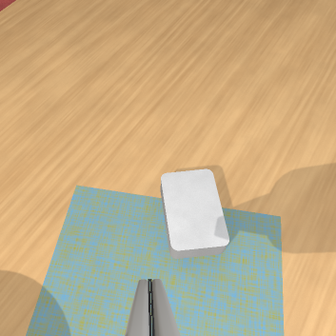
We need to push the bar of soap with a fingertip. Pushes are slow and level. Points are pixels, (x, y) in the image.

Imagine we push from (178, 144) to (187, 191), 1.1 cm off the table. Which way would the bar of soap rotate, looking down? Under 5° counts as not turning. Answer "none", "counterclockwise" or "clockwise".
none
